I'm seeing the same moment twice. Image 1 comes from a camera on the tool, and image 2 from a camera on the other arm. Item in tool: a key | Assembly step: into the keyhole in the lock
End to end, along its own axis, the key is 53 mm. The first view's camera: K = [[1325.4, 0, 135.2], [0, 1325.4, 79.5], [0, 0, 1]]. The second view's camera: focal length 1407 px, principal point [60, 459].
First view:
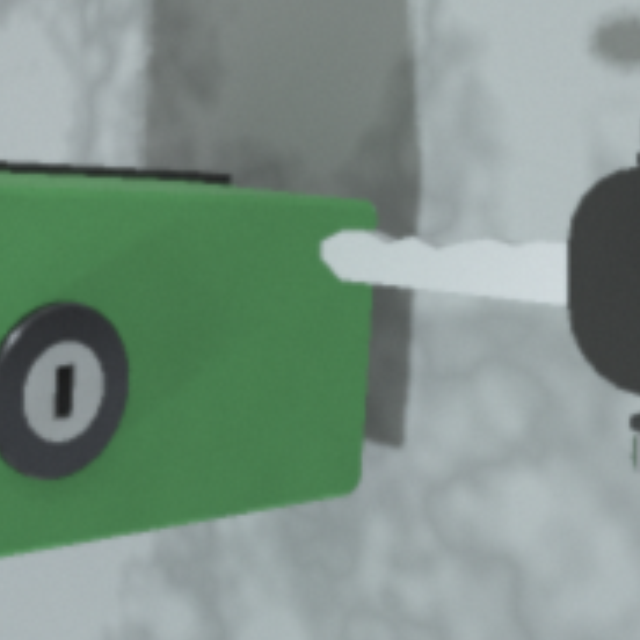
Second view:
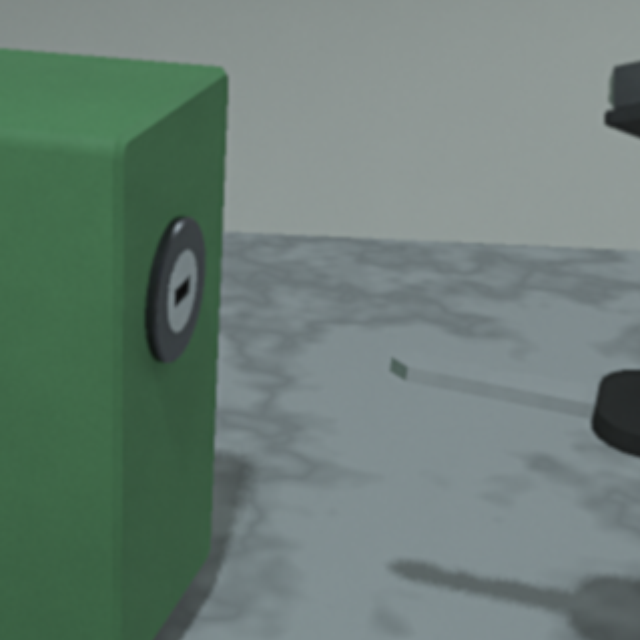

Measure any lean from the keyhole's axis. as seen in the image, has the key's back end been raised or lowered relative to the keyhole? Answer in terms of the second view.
it's been lowered.
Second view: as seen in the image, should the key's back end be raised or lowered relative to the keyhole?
it should be raised.
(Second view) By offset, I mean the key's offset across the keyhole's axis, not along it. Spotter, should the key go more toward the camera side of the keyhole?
Yes
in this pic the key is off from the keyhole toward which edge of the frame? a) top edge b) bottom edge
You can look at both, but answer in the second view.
b
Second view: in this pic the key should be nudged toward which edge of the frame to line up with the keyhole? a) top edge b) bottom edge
a
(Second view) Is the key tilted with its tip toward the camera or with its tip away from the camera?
It's tilted 3.2° with its tip toward the camera.
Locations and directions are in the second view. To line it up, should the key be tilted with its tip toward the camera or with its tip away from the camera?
Tilt it 3.2° with its tip away from the camera.
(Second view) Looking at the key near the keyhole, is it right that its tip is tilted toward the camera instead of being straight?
Yes
